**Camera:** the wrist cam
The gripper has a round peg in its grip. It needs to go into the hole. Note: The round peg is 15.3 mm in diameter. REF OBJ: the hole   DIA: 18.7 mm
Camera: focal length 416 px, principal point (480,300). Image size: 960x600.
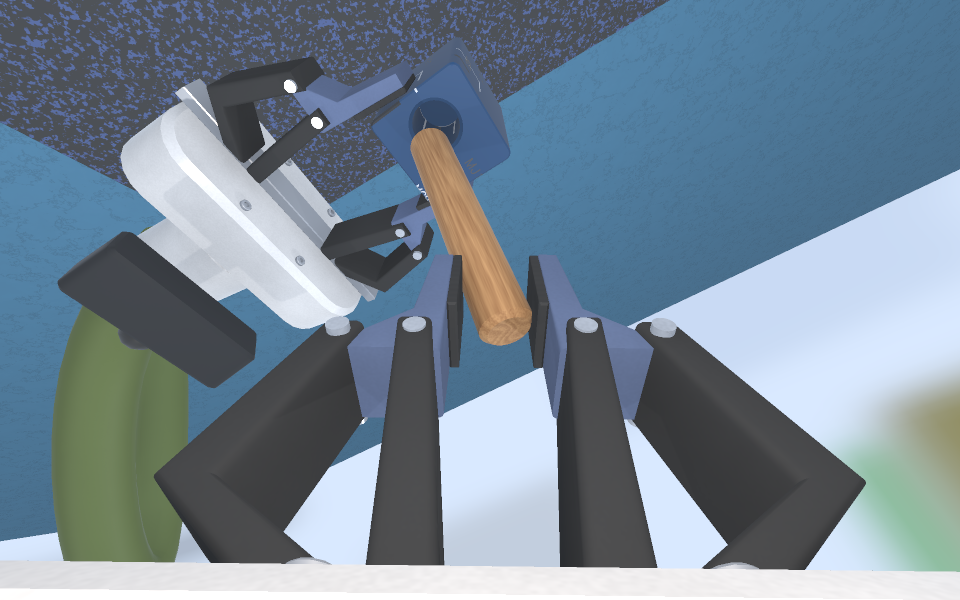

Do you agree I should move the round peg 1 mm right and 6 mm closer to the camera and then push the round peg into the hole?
No. Tilt the round peg's rear end 19° left and 7° closer to the camera, pivoting on its tip. Then make that move, and slide it straight in.
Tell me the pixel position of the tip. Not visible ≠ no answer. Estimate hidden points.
(428,144)
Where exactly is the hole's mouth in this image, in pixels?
(435,126)
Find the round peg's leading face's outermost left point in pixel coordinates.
(414,142)
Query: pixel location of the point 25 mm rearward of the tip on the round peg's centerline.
(444,180)
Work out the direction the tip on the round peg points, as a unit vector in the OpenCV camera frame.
[-0.30, -0.74, 0.60]
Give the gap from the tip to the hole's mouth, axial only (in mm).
3
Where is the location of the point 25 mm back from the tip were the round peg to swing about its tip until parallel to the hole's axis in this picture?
(423,169)
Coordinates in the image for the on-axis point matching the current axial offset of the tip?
(435,129)
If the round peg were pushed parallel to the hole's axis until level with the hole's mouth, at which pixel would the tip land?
(429,141)
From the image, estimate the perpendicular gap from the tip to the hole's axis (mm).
6
